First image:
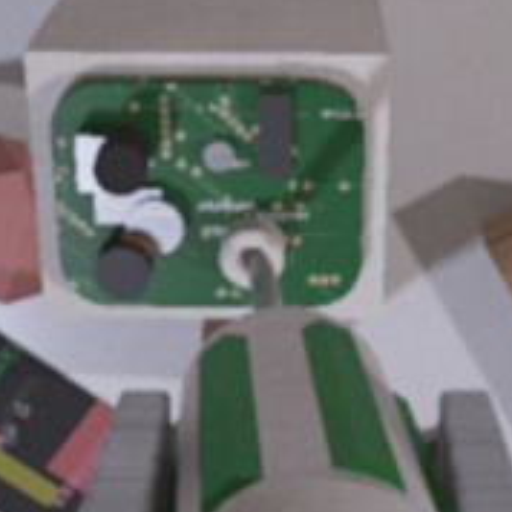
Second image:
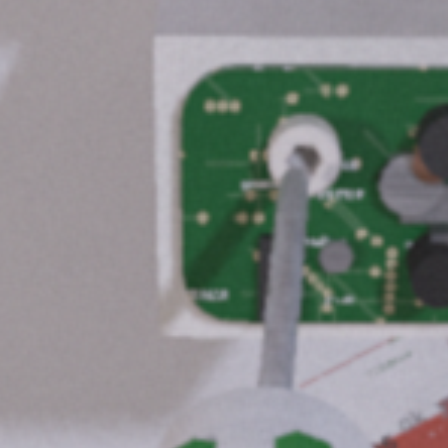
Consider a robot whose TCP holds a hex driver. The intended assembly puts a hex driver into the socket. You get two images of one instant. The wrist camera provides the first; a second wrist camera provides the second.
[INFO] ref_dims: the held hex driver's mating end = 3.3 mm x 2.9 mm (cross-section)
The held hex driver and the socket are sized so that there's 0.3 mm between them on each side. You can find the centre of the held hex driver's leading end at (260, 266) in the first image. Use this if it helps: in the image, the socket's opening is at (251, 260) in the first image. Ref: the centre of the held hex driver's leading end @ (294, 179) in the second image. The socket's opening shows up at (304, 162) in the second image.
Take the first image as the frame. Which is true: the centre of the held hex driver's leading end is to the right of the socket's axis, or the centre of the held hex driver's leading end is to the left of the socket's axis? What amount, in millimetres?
right, 1.2 mm

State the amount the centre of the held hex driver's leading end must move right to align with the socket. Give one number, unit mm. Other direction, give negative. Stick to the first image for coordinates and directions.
-1.2

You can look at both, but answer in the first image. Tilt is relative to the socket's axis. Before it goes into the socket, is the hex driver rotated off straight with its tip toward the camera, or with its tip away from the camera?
It's rotated with its tip away from the camera.

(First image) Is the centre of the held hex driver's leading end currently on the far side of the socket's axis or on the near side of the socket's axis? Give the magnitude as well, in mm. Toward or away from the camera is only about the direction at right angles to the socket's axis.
near side, 1.0 mm

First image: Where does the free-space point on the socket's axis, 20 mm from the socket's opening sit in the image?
(246, 330)

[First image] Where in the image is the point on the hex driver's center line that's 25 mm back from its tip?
(269, 320)

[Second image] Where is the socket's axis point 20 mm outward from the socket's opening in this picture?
(310, 219)

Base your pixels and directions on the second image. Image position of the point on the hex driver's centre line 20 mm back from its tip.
(286, 272)

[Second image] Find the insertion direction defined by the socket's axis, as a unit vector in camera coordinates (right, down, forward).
[0.00, -0.49, 0.87]

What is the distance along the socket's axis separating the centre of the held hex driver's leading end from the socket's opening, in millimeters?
3.7 mm

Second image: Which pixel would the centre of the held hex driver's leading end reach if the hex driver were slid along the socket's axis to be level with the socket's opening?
(293, 169)

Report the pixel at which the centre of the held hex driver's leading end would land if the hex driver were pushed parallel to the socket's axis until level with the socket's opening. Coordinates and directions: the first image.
(261, 254)
